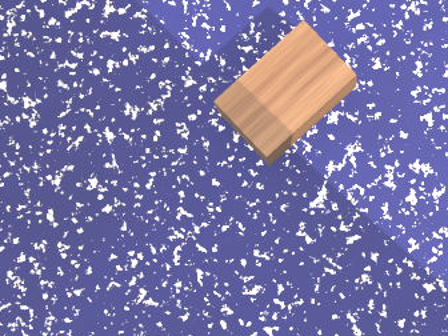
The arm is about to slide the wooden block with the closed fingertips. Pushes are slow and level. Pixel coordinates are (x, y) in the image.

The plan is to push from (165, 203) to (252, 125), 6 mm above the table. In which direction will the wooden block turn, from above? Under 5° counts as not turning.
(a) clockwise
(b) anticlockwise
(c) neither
c
